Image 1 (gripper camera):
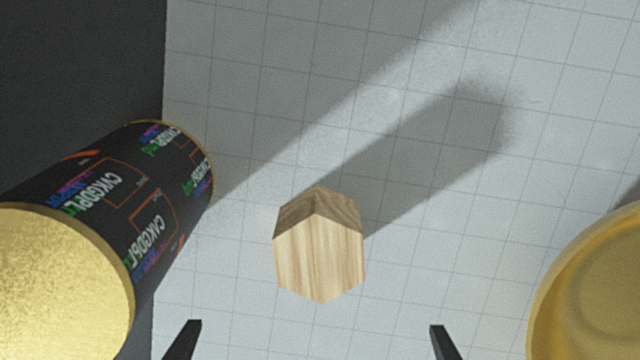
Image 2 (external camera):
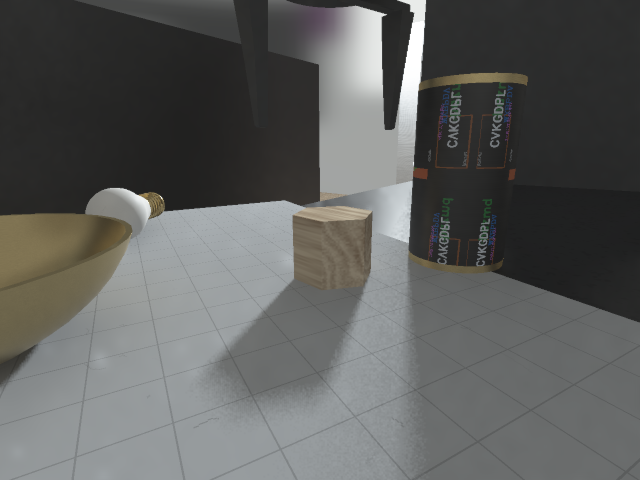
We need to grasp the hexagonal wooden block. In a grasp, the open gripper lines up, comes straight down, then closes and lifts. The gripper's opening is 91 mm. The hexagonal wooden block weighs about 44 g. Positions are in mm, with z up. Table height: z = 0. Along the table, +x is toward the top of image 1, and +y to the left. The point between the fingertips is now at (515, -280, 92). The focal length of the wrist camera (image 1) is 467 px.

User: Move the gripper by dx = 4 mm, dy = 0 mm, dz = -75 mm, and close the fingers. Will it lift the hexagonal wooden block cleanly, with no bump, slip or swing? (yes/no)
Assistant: yes
